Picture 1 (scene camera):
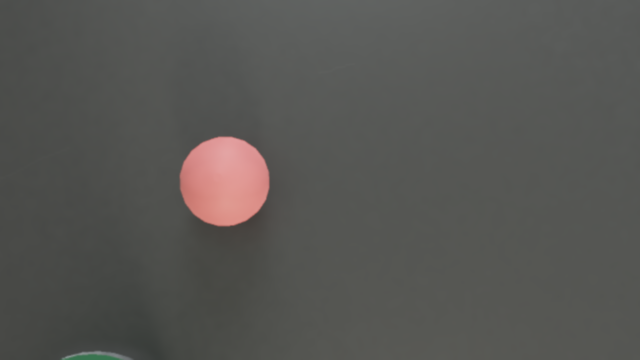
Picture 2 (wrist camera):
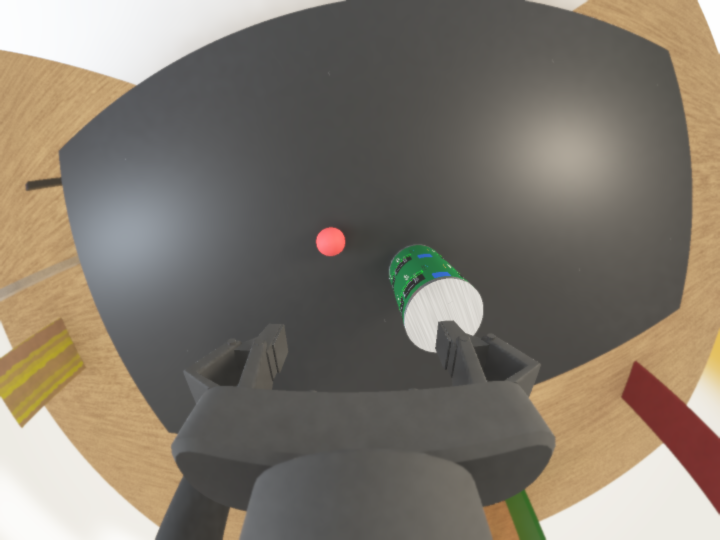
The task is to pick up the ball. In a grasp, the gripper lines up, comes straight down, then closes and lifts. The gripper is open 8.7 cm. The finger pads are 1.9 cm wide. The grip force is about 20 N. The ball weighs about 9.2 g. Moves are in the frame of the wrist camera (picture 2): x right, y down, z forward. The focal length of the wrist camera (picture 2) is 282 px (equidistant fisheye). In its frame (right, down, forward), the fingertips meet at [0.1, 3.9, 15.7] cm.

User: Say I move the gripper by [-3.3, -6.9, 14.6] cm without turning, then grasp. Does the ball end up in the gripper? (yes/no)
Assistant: yes

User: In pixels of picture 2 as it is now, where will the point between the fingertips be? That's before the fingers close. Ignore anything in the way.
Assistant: [330, 242]
